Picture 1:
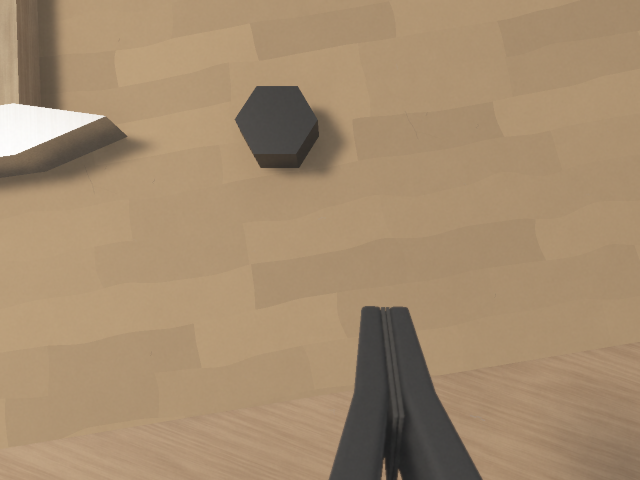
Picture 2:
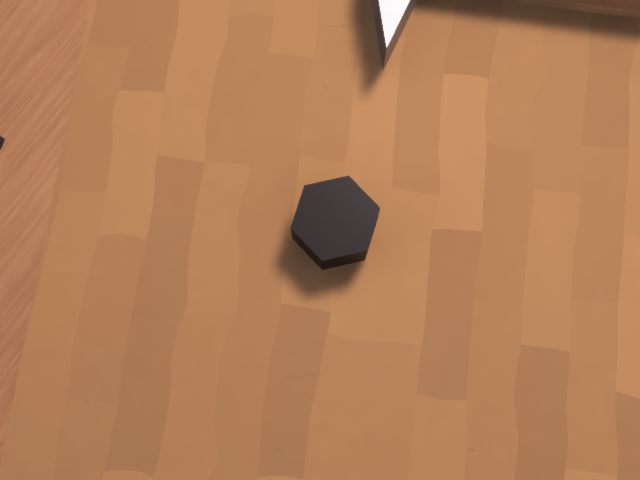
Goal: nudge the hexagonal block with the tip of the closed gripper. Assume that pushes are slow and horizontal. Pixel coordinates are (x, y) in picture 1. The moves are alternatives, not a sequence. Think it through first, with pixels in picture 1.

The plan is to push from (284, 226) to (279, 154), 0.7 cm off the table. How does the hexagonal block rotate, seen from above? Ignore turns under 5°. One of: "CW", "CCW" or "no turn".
Center of mass: (278, 128)
Looking along the push, its line passes 0.1 cm left of the center of mass.
That leaves almost no lever to turn it.
Answer: no turn

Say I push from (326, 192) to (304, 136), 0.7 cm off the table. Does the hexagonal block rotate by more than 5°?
Center of mass: (278, 128)
Looking along the push, its line passes 1.1 cm right of the center of mass.
Pushing on the right turns it counterclockwise.
Answer: Yes.

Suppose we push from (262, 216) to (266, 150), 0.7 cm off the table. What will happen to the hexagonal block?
Center of mass: (278, 128)
Looking along the push, its line passes 0.6 cm left of the center of mass.
Pushing on the left turns it clockwise.
Answer: It slides, and turns clockwise by about 5° (seen from above).

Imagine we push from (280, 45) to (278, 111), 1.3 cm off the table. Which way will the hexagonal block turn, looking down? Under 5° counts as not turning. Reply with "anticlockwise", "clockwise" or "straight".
Center of mass: (278, 128)
The line of the push goes through the center of mass.
That leaves almost no lever to turn it.
Answer: straight

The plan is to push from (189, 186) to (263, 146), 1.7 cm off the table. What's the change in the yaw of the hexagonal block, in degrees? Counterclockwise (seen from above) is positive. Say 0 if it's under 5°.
Center of mass: (278, 128)
Looking along the push, its line passes 0.7 cm right of the center of mass.
Pushing on the right turns it counterclockwise.
Answer: 13
